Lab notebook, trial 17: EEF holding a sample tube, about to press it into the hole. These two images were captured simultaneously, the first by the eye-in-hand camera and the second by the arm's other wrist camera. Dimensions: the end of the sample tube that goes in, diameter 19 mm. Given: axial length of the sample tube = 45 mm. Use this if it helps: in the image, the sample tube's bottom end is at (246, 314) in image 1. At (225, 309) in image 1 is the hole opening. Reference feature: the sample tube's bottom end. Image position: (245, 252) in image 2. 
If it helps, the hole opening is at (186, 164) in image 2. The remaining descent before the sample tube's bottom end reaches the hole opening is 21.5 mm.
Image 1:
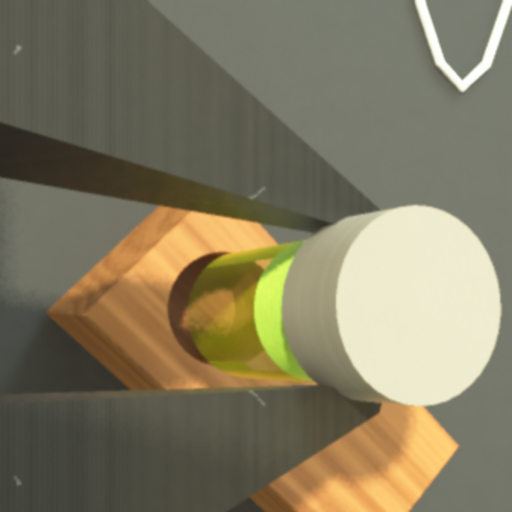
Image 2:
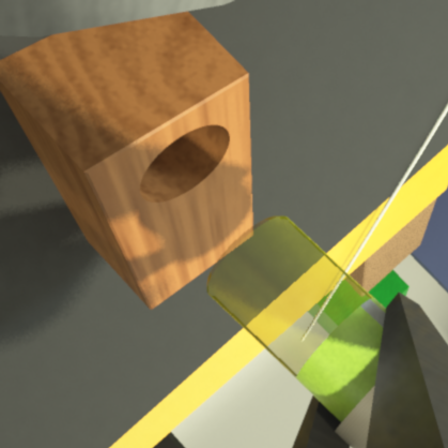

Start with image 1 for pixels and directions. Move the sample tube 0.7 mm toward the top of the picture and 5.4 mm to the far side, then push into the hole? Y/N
No. Swing the sample tube's back end 2° toward the bottom of the picture and 2° to the near side, pivoting on its leading end. Then make that move, and push it straight in.
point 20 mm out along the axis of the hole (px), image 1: (276, 311)
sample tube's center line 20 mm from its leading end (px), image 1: (313, 311)
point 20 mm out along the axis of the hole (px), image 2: (258, 240)
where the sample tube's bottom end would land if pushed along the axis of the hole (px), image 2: (165, 167)
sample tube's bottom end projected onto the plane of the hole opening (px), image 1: (194, 312)
